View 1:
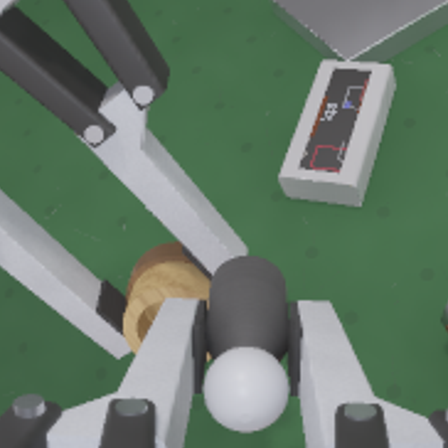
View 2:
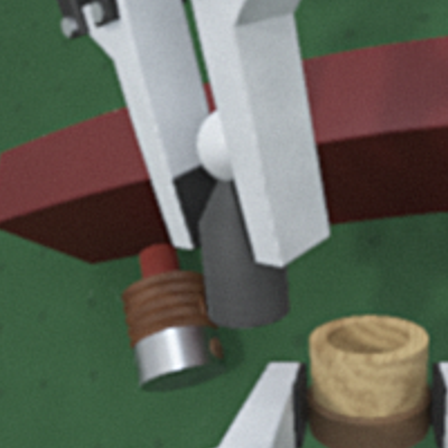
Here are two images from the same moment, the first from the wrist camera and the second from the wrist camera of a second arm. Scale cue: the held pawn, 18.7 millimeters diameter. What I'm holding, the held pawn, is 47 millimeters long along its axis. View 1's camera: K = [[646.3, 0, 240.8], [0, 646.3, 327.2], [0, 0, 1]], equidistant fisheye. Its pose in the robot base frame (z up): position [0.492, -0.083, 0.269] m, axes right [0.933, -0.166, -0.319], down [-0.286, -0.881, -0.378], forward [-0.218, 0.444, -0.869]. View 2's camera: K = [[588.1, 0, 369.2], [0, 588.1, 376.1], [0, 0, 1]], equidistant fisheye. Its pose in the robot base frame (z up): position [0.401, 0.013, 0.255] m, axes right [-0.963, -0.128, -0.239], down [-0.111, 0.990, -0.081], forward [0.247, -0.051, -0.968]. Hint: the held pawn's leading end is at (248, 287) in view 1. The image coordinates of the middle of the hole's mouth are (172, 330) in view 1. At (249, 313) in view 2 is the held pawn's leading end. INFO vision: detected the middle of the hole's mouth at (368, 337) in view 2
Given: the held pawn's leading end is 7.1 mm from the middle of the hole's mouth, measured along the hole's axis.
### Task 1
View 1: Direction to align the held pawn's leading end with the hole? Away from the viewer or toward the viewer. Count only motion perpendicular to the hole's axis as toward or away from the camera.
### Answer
Away
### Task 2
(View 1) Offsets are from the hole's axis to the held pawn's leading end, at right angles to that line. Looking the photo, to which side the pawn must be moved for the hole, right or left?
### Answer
Left
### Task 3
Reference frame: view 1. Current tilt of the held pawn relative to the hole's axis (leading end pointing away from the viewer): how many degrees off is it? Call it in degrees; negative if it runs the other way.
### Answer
0
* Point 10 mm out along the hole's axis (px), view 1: (168, 352)
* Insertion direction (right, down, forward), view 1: [0.02, -0.57, 0.82]
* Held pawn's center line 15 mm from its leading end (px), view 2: (244, 250)
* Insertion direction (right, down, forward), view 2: [0.01, 0.89, 0.45]
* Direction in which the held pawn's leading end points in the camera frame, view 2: [0.01, 0.89, 0.45]
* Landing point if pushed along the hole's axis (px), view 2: (252, 342)
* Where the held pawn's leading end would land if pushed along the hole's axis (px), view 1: (248, 273)
